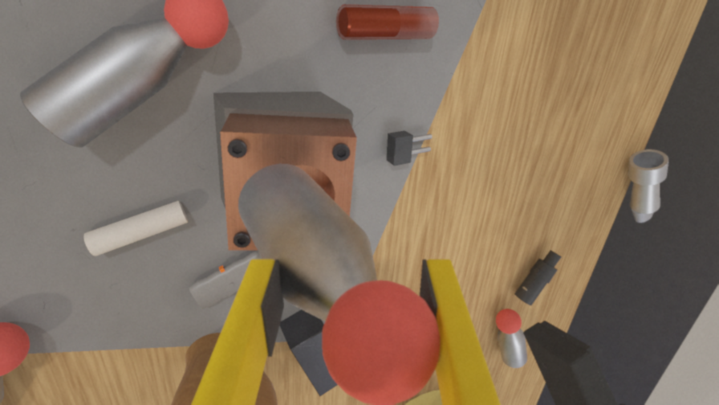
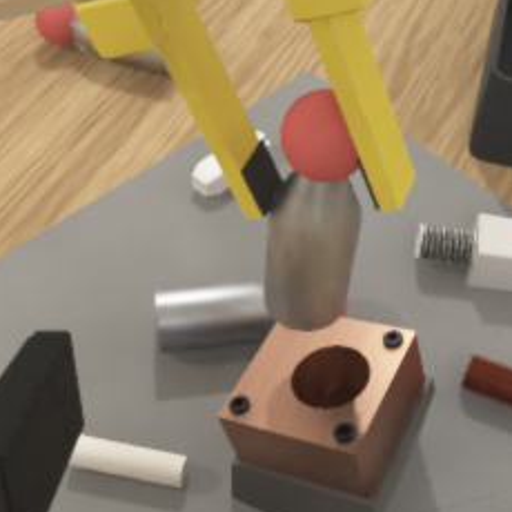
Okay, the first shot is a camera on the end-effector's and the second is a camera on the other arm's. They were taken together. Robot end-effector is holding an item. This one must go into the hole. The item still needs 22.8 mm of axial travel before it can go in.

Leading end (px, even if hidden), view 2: (304, 299)

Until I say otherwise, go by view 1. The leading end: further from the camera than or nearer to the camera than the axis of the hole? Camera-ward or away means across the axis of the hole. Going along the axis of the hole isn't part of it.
Nearer
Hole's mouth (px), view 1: (301, 196)
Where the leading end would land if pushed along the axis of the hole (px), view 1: (279, 172)
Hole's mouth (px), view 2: (330, 376)
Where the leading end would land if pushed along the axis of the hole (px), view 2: (320, 348)
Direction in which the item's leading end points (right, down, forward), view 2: [-0.09, 0.61, 0.79]
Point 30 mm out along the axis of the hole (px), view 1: (303, 238)
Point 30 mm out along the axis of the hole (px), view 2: (309, 310)
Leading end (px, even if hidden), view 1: (278, 200)

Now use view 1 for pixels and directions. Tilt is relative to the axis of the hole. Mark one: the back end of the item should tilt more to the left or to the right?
left

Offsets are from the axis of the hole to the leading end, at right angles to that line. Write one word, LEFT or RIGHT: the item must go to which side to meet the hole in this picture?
RIGHT

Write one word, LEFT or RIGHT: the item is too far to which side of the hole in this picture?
LEFT

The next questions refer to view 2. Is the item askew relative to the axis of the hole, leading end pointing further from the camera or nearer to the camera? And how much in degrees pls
11° further

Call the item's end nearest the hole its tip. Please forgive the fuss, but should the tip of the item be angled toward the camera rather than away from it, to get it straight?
Yes
